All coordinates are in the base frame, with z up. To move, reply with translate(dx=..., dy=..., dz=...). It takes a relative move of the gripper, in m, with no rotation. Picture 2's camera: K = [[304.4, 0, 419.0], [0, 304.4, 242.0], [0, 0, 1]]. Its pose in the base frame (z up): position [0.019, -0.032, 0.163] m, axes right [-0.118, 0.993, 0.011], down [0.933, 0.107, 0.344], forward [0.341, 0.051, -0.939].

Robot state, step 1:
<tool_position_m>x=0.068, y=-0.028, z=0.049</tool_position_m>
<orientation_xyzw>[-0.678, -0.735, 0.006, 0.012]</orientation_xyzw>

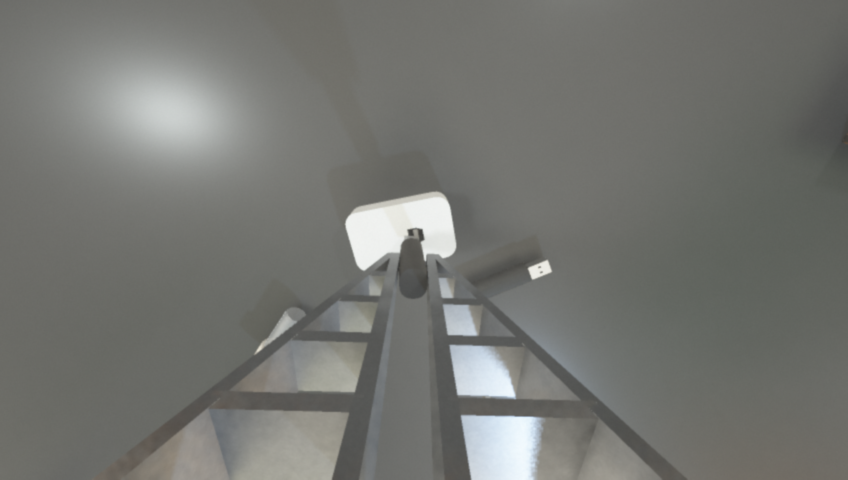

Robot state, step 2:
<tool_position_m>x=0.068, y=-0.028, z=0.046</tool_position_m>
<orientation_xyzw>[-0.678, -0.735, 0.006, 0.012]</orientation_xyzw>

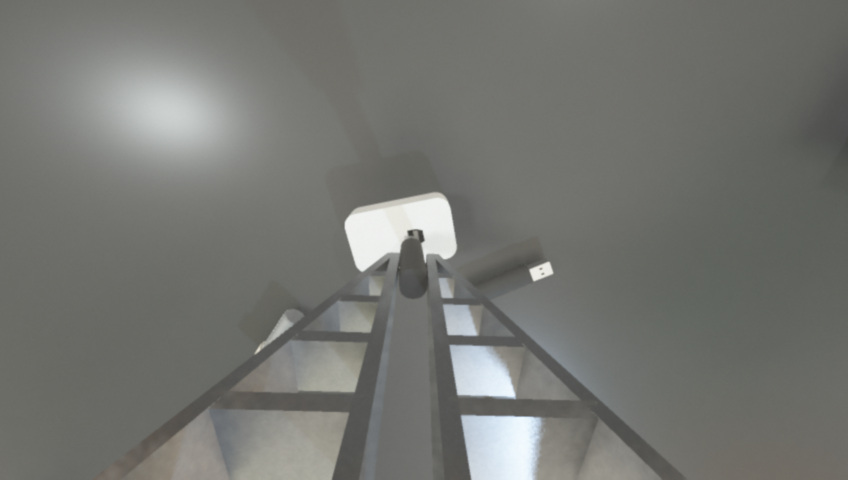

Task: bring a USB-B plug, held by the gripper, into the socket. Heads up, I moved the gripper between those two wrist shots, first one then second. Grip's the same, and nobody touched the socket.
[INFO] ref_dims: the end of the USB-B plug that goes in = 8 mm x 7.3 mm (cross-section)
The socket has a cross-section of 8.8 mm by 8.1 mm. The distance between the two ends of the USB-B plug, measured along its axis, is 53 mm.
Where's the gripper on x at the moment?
0.068 m
